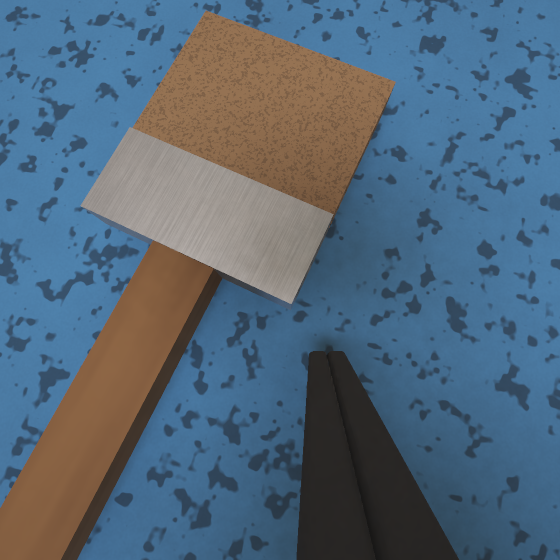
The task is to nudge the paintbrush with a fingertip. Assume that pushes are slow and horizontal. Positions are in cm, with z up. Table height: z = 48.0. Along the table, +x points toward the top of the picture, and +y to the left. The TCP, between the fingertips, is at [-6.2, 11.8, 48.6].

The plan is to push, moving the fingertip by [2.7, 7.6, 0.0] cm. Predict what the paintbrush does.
It slides, and turns clockwise by about 35° (seen from above).
